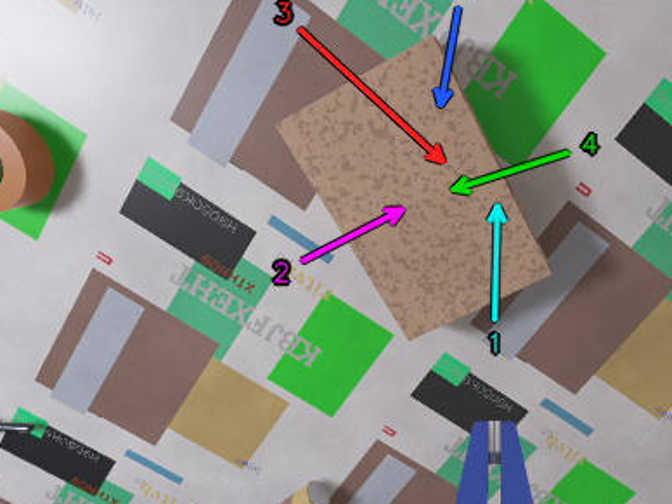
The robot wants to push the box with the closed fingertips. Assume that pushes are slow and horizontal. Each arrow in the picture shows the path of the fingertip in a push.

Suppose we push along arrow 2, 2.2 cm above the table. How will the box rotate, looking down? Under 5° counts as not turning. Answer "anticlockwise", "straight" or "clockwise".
straight

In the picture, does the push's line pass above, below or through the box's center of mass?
Through it

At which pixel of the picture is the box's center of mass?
[423, 197]

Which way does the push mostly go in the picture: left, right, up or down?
right

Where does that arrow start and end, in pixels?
From [303, 260] to [401, 210]
